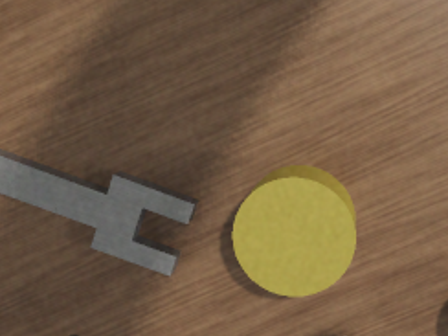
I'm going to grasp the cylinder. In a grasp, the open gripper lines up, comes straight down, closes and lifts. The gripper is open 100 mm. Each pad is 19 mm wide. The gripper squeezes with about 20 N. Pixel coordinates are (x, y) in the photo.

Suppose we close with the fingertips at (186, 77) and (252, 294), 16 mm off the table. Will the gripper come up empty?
Yes.
